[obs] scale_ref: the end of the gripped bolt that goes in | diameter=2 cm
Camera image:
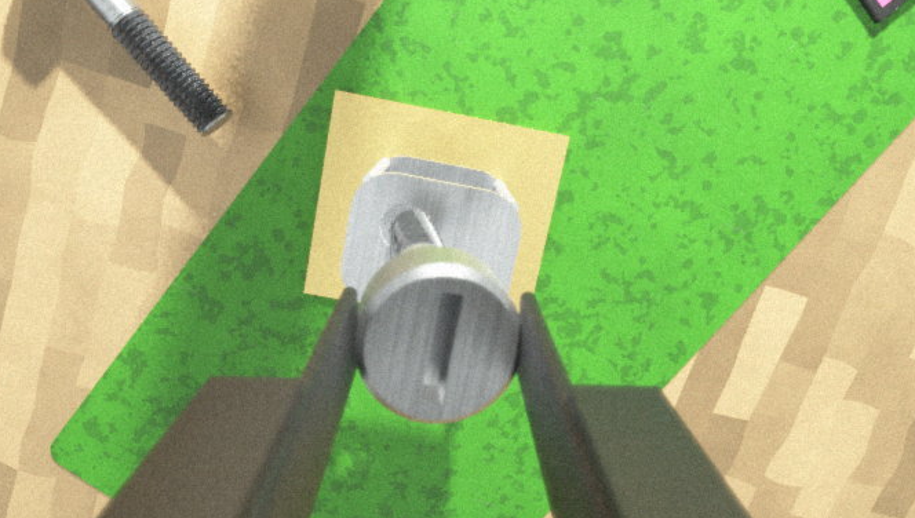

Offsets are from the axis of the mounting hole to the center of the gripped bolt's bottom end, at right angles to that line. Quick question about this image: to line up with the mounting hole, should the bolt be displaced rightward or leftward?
It should be displaced leftward.
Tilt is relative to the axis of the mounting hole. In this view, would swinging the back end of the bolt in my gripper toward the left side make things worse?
No
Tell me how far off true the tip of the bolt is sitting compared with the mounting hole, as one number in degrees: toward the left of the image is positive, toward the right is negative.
6°
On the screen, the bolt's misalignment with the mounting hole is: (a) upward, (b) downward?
(b) downward
